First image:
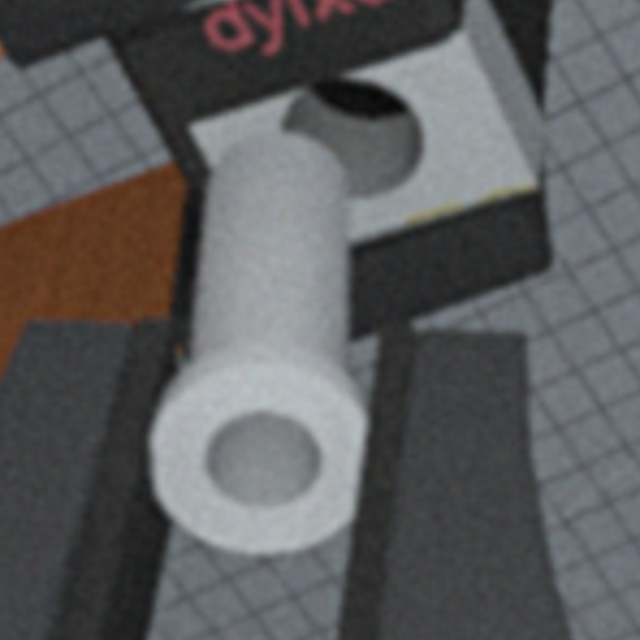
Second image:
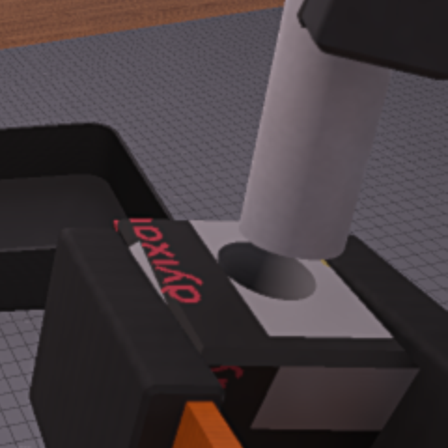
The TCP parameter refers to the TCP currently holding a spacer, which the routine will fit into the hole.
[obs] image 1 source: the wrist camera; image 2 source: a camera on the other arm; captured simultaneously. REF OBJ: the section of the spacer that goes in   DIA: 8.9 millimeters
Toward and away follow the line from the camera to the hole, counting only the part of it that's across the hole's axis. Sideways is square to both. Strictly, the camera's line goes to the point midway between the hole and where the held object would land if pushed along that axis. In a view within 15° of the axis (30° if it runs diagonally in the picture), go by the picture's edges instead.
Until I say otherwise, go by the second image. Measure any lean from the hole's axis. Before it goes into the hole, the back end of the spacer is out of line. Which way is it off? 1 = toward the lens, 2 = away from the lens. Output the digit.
2
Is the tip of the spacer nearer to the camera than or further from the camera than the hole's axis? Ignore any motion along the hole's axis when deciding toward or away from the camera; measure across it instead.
nearer
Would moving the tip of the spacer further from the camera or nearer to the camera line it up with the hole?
further
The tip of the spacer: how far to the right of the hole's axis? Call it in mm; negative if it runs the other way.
0.8
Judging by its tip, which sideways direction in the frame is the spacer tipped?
Right
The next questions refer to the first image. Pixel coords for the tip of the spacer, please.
(278, 194)
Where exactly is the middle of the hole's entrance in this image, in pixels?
(352, 139)
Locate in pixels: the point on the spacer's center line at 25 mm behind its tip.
(266, 408)
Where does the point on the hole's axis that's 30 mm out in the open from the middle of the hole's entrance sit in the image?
(294, 432)
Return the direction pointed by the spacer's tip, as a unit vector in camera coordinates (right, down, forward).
[-0.08, -0.44, 0.89]
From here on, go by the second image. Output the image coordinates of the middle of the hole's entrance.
(265, 269)
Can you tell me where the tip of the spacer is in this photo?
(290, 236)
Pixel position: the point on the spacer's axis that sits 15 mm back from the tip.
(325, 88)
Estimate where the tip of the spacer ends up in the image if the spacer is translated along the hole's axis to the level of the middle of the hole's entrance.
(265, 291)
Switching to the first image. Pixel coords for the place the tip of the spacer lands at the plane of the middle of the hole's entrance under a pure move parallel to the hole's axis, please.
(292, 133)
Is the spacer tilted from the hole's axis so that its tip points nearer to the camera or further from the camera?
further
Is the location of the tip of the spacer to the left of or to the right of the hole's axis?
left
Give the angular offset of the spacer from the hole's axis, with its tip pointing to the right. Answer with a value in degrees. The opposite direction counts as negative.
-5
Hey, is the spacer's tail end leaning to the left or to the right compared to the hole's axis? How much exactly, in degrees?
right, 5°
